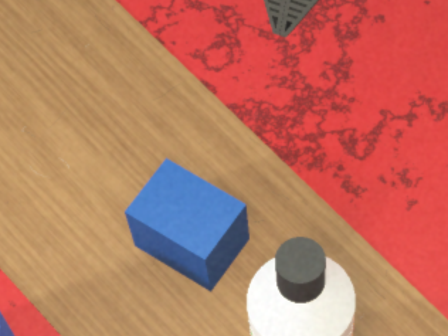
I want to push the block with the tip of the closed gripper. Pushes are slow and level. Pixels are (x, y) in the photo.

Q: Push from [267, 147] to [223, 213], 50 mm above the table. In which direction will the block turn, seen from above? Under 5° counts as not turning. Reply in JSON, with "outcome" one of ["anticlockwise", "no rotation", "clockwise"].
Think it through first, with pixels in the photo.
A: In the photo, it goes mostly down.
The center of mass is at [188, 225]. Projected to the push's height, it's at [185, 210].
The push's line passes right of the center of mass.
Pushing down, right of the center of mass, turns it clockwise.
Answer: {"outcome": "clockwise"}
